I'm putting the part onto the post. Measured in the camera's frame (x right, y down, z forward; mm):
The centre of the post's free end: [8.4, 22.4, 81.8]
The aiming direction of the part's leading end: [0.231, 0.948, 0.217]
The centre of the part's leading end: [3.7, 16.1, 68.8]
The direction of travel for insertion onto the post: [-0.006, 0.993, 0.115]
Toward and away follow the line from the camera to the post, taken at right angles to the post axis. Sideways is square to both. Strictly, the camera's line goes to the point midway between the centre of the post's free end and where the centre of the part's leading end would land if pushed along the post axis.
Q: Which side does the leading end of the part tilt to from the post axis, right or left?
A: right

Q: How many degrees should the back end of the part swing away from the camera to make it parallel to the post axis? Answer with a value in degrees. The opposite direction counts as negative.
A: 7

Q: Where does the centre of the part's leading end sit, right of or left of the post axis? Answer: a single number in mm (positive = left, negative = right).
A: 3.7

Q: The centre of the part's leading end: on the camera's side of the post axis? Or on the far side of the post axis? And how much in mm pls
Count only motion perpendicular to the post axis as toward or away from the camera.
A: camera's side, 12.6 mm
